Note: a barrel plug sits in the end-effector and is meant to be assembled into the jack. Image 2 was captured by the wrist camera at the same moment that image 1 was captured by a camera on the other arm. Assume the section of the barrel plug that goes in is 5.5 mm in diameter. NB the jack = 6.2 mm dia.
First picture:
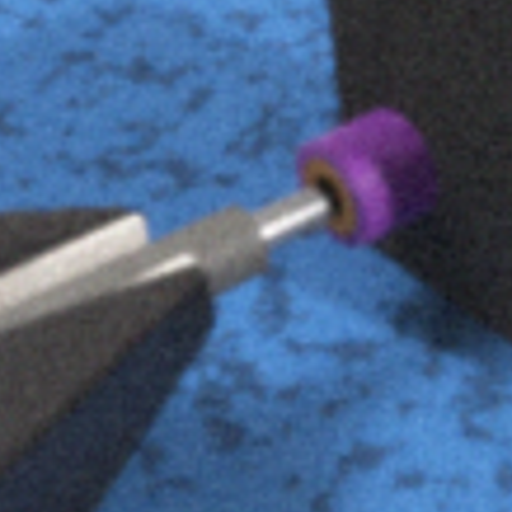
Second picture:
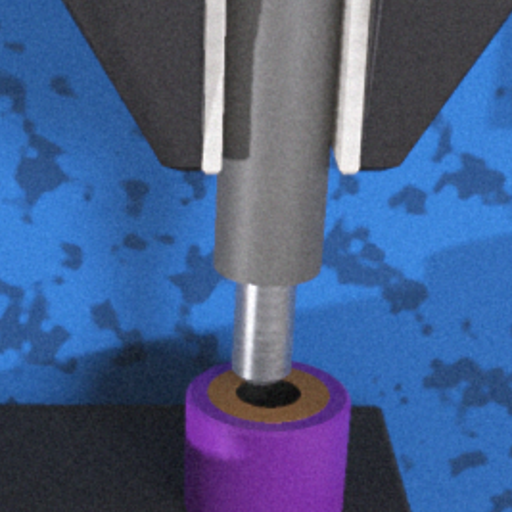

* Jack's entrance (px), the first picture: [329, 197]
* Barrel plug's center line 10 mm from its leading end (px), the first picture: [255, 236]
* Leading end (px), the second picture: [260, 375]

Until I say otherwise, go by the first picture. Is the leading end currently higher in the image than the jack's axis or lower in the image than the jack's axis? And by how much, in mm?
0 mm

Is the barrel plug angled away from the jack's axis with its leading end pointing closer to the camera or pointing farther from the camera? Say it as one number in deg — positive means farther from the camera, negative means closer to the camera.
-1
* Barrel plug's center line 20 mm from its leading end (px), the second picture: [273, 167]
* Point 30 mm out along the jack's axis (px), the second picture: [283, 72]
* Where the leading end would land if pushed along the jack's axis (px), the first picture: [333, 198]
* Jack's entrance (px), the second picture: [268, 392]
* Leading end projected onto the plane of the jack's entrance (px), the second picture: [260, 393]
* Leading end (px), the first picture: [321, 204]
